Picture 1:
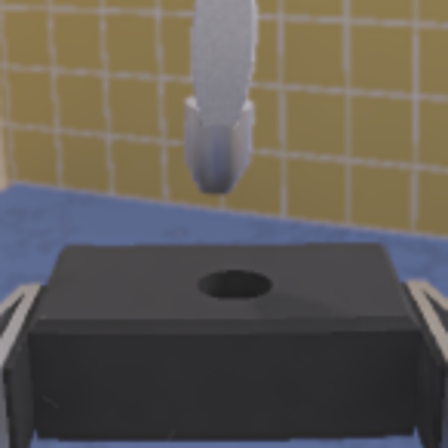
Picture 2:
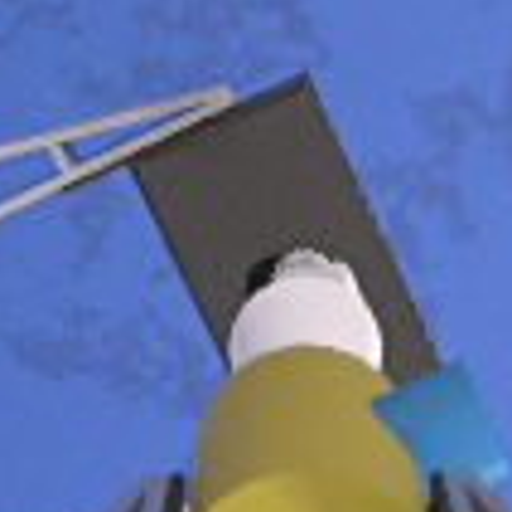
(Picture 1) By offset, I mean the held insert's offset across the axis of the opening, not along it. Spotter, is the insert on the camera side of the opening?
No
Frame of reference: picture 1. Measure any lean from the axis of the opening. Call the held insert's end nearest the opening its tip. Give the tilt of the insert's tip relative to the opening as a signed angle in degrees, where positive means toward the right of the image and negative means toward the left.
-3°
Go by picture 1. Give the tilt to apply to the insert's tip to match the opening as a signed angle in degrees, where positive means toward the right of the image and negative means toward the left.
+3°
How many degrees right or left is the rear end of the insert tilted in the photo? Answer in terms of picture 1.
3° right.
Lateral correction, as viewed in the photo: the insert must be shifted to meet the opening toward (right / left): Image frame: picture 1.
Right
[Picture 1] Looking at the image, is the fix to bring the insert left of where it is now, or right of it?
The fix is to bring it right.
